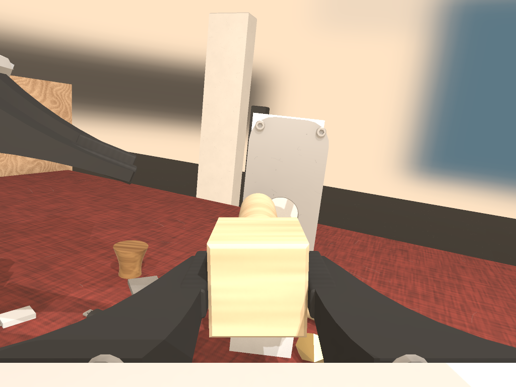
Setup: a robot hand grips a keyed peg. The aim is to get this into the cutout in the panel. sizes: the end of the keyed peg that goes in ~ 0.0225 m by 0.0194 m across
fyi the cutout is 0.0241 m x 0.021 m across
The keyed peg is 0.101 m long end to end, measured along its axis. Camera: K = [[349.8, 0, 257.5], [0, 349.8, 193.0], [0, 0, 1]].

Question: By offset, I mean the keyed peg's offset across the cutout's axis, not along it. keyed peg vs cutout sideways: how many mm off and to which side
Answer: 13 mm, left
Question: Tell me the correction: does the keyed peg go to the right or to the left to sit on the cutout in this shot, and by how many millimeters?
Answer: To the right, 13 millimeters
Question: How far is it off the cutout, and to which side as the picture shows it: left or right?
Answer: 13 mm to the left
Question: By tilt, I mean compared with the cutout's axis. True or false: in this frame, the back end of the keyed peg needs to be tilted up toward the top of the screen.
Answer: False
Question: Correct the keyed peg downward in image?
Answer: Yes
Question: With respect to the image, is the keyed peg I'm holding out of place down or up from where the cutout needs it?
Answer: up
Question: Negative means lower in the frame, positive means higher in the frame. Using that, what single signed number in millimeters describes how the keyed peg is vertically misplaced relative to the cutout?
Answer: +6 mm
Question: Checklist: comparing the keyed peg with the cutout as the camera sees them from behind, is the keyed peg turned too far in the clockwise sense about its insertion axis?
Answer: No
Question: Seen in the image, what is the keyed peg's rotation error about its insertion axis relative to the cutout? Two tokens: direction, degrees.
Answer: anticlockwise 6
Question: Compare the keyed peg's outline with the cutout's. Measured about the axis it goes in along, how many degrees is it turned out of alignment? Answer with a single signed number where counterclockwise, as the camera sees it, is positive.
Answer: +6 degrees
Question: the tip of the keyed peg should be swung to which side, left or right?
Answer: right
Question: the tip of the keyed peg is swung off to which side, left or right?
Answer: left
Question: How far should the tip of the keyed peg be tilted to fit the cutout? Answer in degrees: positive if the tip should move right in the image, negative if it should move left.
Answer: +2°
